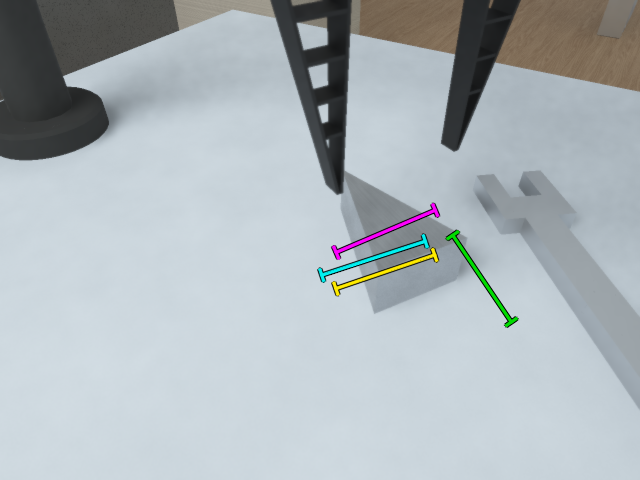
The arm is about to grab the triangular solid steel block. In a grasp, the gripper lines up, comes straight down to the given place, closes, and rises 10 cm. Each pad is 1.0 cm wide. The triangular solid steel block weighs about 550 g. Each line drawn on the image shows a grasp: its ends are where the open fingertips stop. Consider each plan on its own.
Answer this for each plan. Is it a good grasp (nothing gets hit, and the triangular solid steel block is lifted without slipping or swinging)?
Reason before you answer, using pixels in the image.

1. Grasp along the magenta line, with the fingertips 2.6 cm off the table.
Open fingertips: [336, 252] and [435, 210]
Way in: clear.
The fingers overlap it by 0.5 cm from their tips.
Width at the pads: 3.8 cm
Once gripped, the pads press on it about 15° from head-on.
Weight: about 550 g
Center of mass: [390, 243], 0.0 cm horizontally from the middle of where it's gripped
The pads can hold that.
Answer: Yes

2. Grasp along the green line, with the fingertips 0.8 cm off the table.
Open fingertips: [452, 235] and [511, 322]
Way in: clear.
Between the pads: nothing. They close 0.4 cm to the side of it.
Answer: No
